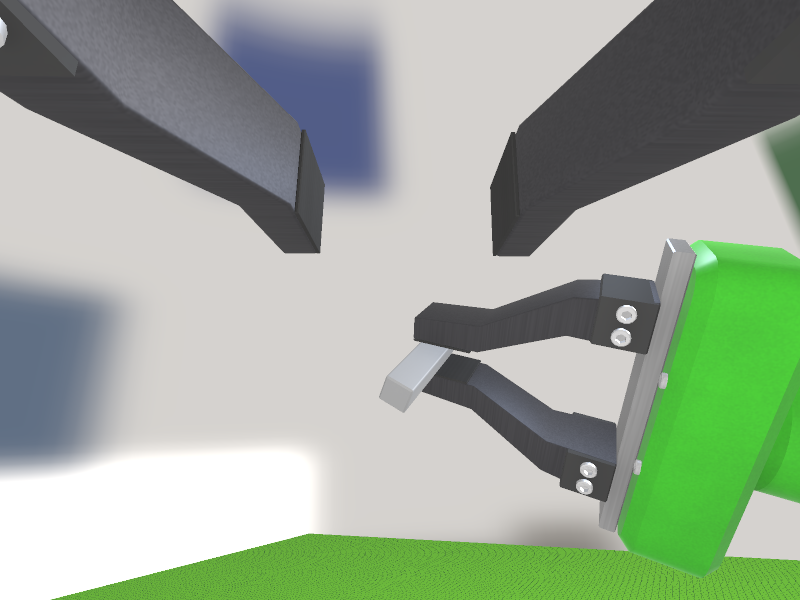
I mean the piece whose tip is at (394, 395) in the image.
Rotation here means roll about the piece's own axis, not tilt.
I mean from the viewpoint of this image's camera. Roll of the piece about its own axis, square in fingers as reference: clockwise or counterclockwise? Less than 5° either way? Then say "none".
Clockwise

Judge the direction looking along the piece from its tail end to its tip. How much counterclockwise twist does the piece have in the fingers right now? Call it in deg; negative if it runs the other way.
18
